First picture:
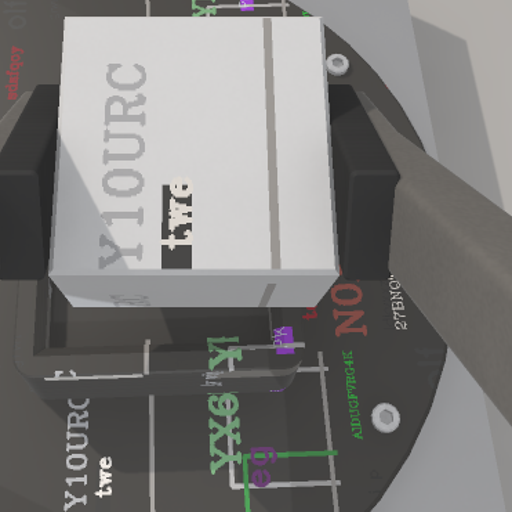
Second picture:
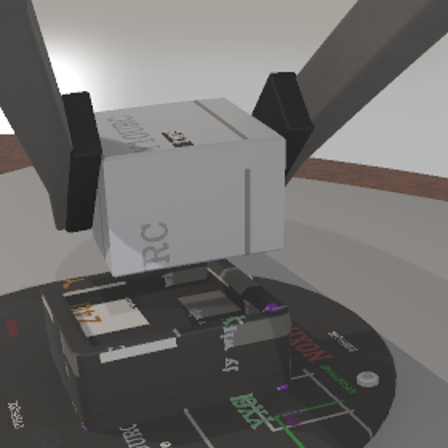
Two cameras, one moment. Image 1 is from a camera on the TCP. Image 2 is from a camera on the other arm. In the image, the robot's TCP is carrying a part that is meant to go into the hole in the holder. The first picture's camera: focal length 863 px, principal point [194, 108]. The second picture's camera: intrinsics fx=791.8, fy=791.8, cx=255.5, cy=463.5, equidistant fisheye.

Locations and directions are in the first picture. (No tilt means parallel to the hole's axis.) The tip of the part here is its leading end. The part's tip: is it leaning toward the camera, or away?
away

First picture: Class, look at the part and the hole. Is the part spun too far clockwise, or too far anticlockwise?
clockwise

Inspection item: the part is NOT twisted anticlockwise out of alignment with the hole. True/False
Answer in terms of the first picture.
True

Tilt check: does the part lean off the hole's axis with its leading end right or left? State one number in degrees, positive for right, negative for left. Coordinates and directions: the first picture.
0

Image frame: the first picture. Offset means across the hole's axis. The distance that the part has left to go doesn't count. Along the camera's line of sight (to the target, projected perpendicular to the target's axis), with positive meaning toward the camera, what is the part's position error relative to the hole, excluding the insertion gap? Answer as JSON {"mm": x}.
{"mm": -1}
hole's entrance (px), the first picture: [157, 233]
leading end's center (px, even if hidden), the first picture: [194, 191]
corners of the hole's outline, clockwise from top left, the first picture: [54, 140], [257, 134], [273, 337], [43, 345]
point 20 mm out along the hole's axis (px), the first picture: [153, 193]
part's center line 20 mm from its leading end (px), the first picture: [194, 157]
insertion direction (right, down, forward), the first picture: [0.00, 0.49, 0.87]
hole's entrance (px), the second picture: [156, 296]
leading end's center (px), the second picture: [176, 231]
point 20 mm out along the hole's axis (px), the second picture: [149, 225]
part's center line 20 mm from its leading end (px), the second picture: [173, 161]
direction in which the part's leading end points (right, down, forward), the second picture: [-0.01, 0.76, 0.64]
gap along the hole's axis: 17 mm
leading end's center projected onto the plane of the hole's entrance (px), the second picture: [180, 289]
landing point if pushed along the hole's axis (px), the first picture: [194, 224]
